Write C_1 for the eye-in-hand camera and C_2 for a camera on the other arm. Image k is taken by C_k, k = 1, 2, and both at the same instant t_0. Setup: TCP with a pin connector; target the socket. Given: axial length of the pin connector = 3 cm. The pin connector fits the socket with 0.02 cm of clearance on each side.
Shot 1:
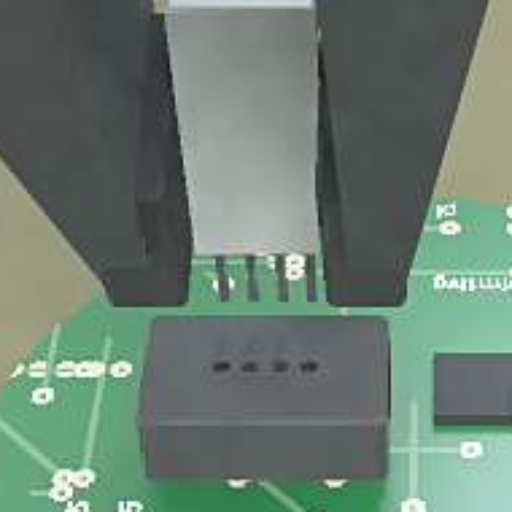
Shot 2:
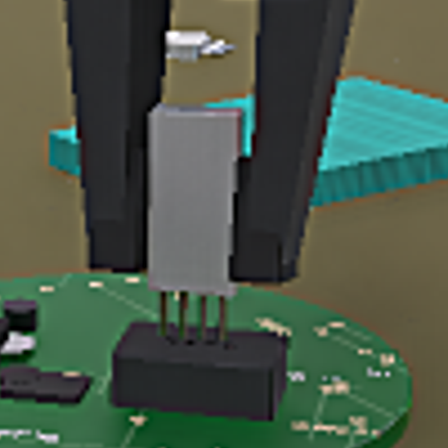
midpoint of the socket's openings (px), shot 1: (265, 365)
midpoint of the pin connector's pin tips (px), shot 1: (268, 298)
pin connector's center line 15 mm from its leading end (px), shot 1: (256, 160)
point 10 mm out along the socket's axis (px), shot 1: (256, 277)
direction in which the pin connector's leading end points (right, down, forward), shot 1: [0.00, 0.67, 0.74]
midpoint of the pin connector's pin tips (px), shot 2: (192, 337)
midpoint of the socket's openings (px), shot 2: (200, 342)
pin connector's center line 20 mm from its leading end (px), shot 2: (195, 187)
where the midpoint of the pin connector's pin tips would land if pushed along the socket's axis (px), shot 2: (191, 357)
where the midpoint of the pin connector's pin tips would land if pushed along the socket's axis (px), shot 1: (271, 322)
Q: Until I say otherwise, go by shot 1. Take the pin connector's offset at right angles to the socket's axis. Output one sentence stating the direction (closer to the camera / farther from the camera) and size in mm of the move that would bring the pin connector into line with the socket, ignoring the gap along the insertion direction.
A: Move it 5.4 mm closer to the camera.
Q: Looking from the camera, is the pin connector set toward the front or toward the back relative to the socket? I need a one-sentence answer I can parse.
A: It is set toward the back.
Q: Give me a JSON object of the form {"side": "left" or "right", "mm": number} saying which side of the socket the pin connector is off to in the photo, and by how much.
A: {"side": "right", "mm": 0.9}
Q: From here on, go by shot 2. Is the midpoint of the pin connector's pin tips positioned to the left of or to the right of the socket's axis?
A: left
